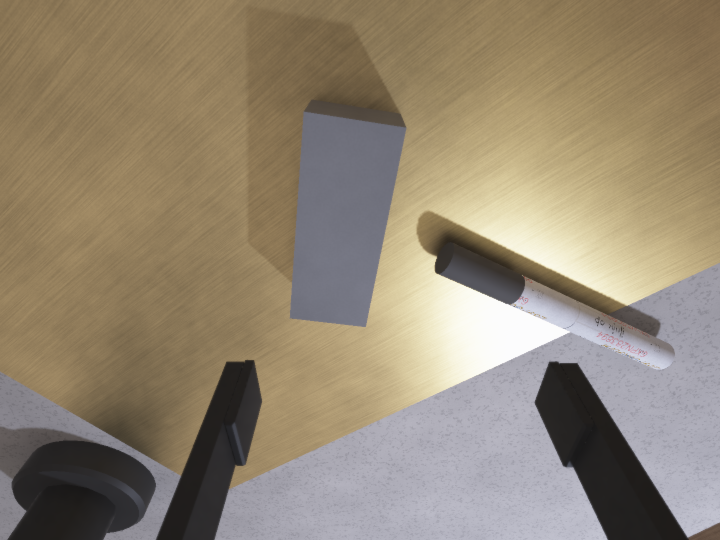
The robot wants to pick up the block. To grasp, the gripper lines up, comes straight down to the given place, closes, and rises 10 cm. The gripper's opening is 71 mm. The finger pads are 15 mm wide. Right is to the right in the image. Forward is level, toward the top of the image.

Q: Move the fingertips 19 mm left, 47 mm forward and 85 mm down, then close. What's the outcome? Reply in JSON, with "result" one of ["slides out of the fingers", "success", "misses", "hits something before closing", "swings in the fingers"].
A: {"result": "success"}

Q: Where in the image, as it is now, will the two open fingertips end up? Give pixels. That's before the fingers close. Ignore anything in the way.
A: (242, 116) and (433, 117)

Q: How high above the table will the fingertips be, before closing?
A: 12 mm

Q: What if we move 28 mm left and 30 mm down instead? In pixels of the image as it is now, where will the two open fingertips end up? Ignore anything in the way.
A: (192, 306) and (416, 307)

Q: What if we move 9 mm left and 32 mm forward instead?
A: (192, 274) and (532, 275)

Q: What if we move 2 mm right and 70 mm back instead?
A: (292, 519) and (496, 520)

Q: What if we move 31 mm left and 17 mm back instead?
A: (155, 422) and (413, 423)

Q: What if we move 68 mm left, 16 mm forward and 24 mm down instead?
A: (30, 274) and (281, 275)

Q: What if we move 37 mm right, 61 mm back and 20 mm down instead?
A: (391, 452) and (579, 453)

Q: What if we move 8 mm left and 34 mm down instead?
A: (256, 298) and (474, 299)
